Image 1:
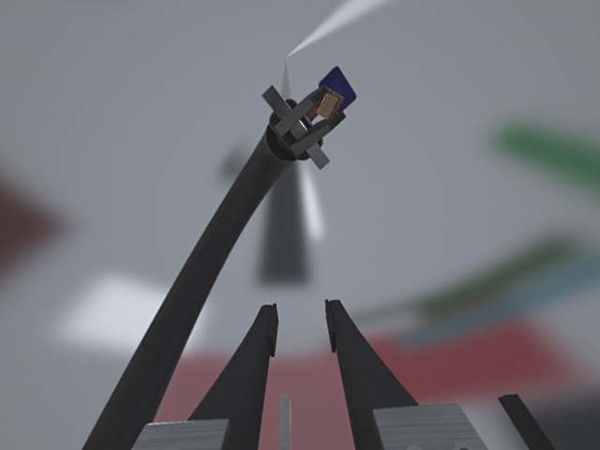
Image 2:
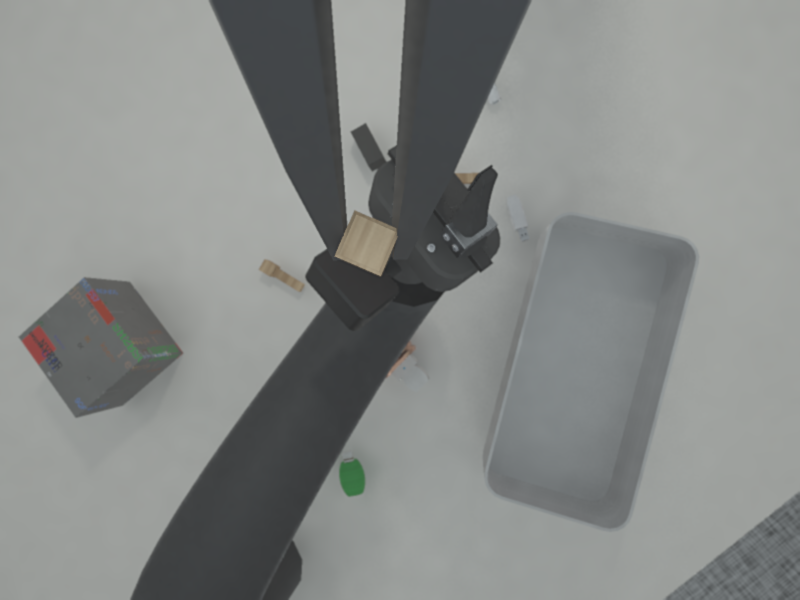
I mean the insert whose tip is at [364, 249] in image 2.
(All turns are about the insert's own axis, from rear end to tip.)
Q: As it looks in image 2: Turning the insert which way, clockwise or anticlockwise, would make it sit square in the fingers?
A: Anticlockwise
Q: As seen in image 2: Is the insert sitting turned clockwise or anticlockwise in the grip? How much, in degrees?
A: Clockwise, 24 degrees
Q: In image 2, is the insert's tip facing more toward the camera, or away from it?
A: Away
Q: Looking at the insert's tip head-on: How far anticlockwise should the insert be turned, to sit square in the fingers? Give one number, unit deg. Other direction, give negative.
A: -24
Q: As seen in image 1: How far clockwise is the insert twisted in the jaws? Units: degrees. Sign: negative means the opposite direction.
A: -24
